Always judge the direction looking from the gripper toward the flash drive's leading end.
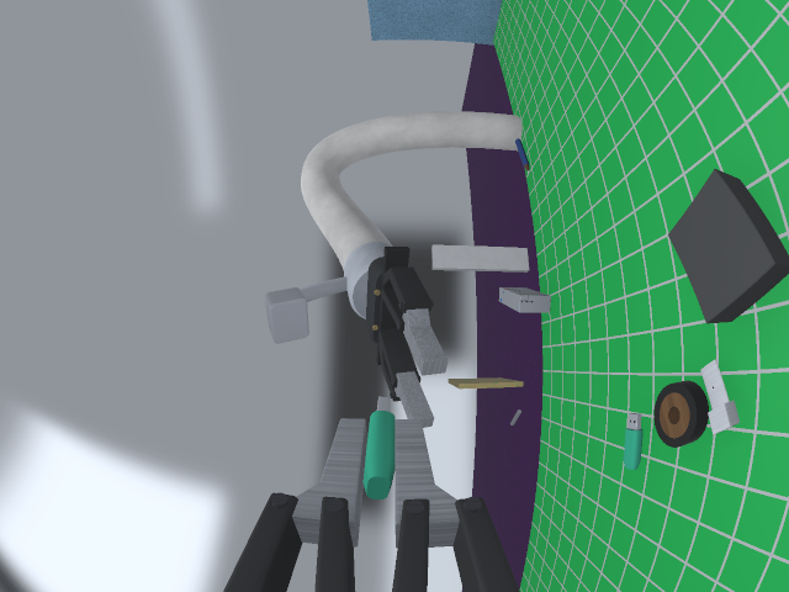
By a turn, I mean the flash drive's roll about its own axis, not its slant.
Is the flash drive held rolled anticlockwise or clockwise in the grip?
Clockwise
